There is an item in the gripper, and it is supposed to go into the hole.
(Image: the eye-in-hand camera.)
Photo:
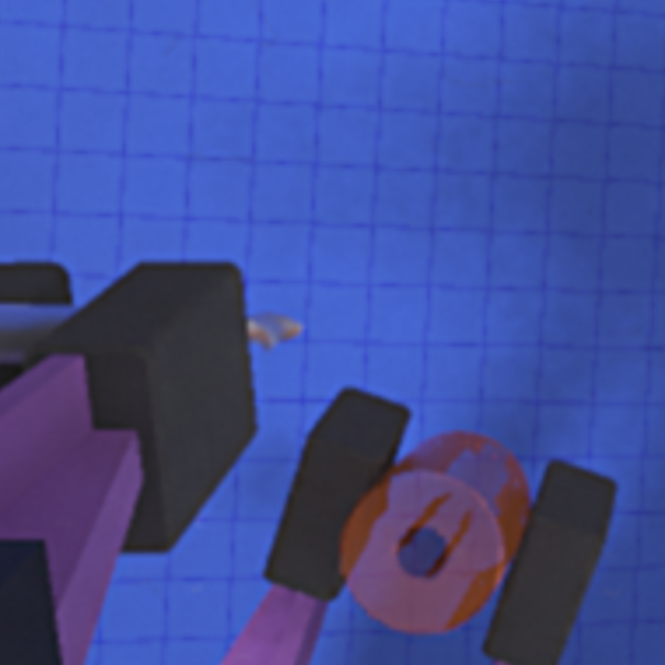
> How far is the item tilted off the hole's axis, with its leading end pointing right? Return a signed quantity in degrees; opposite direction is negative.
+5.1
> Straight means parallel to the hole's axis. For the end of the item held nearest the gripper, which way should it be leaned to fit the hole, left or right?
right
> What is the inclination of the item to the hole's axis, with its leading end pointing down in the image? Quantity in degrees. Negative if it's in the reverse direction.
+6.9
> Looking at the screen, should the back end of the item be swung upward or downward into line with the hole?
downward
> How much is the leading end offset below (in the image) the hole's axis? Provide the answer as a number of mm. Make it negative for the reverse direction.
-25.1
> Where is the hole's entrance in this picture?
(420, 554)
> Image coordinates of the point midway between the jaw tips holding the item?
(112, 351)
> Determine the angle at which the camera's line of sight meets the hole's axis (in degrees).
19.5 degrees
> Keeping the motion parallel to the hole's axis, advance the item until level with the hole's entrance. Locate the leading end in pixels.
(284, 331)
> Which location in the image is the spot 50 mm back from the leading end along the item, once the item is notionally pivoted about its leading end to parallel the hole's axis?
(83, 412)
